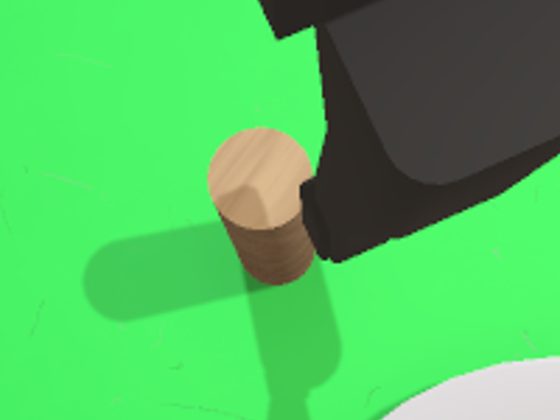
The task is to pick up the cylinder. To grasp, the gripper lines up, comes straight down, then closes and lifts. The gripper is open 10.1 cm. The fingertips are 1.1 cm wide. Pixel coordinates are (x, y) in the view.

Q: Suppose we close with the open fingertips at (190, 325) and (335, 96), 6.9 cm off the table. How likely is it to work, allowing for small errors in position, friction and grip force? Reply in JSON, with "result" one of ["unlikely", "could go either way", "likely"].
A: {"result": "likely"}
